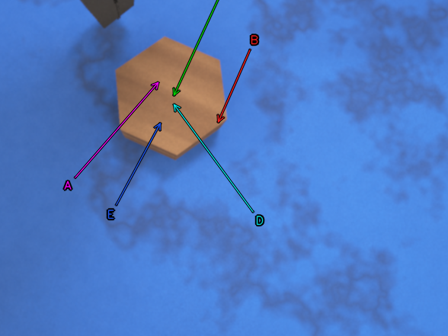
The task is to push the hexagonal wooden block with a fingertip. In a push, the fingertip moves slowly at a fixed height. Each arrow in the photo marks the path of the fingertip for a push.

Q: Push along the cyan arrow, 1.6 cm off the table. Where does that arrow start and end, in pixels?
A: From (253, 211) to (174, 104)

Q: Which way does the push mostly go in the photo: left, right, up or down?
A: up

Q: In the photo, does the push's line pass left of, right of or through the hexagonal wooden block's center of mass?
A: Through it

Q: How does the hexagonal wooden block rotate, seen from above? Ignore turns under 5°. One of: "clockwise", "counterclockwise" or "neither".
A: neither
